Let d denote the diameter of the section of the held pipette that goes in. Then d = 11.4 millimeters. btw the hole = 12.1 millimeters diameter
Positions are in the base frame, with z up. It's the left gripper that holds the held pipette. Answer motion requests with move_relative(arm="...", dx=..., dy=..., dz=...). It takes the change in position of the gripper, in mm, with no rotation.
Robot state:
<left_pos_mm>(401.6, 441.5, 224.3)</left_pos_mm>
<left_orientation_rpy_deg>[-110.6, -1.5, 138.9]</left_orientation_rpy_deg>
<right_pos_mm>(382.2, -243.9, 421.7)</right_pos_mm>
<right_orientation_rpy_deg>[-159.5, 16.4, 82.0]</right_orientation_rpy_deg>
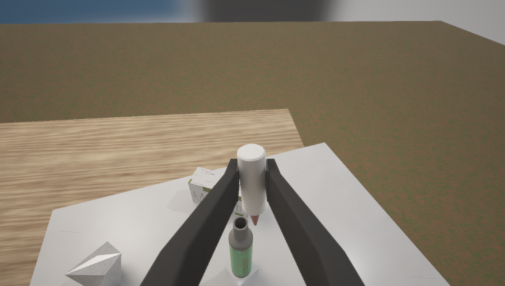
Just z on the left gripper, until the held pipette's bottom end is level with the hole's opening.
move_relative(arm="left", dx=0.0, dy=0.0, dz=-33.8)

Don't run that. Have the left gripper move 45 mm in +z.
move_relative(arm="left", dx=0.0, dy=0.0, dz=45.0)
